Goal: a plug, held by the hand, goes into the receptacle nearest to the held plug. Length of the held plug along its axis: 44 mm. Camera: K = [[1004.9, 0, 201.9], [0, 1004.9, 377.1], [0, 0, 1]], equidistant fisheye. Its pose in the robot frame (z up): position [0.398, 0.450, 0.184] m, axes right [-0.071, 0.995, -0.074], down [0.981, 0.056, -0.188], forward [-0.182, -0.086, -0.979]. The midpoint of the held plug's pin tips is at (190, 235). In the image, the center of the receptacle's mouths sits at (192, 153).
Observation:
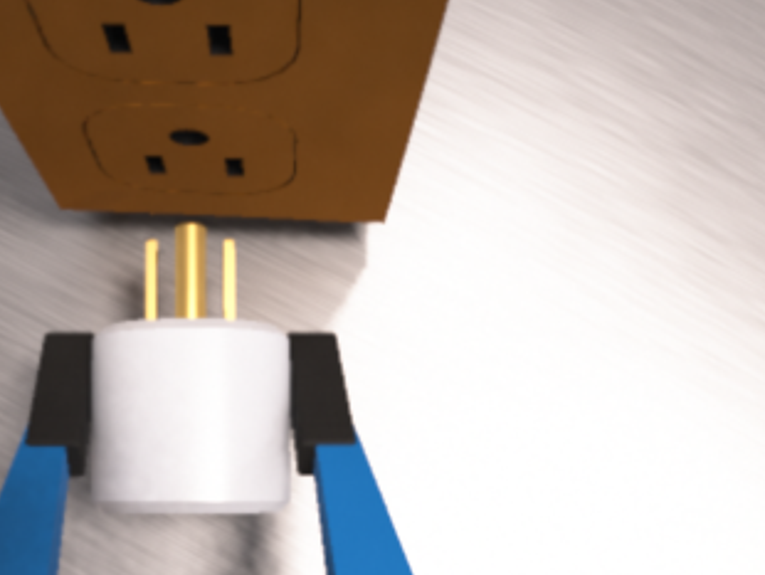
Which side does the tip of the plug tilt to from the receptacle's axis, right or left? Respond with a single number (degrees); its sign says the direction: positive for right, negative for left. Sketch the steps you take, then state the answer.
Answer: Tip at (190, 235)
30 mm back along its center line: (190, 420)
If it were straight, that would be at (176, 419)
The difference has a component of 14.8 px right
At about 6.4 px/mm, that's 14.8 / 6.4 = 2.3 mm
Its back end leans asin(2.3 / 30) = 4° that way, so its tip points left
Answer: -4
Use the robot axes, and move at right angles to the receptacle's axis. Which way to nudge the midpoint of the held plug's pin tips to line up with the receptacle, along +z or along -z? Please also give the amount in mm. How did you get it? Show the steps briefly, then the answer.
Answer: Move right ≈ -0.7 mm, along [0.00, 0.99, -0.11]
Move farther from the camera ≈ -10.3 mm, along [0.00, -0.11, -0.99]
z: -0.7 × -0.11 + -10.3 × -0.99 = 10.3 mm
Answer: +z, 10.3 mm
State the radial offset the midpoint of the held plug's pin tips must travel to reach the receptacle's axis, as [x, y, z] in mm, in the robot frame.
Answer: [0.0, 0.4, 10.4]
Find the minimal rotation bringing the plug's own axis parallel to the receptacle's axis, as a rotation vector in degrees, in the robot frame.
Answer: [0, -4, -4]
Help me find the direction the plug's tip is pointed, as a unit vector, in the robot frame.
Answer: [-1.00, -0.07, 0.06]
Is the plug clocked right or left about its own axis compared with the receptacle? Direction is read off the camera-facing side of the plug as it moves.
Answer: Right
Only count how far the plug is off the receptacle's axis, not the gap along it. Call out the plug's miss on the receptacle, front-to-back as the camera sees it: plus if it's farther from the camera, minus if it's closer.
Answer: +10.3 mm
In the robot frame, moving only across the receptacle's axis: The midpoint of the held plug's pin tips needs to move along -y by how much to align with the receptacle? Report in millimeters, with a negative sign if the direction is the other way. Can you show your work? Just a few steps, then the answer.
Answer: Move right ≈ -0.7 mm, along [0.00, 0.99, -0.11]
Move farther from the camera ≈ -10.3 mm, along [0.00, -0.11, -0.99]
y: -0.7 × 0.99 + -10.3 × -0.11 = 0.4 mm
Answer: -0.4
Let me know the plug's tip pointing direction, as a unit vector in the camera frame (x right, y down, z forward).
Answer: [0.00, -0.99, 0.12]
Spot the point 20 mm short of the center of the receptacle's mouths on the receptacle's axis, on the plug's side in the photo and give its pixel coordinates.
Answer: (182, 275)
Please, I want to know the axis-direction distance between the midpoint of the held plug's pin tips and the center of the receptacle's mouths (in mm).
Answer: 10.1 mm
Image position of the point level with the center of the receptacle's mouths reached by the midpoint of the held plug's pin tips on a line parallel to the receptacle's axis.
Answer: (194, 178)
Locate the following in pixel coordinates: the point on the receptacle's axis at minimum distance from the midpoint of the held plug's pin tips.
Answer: (187, 213)
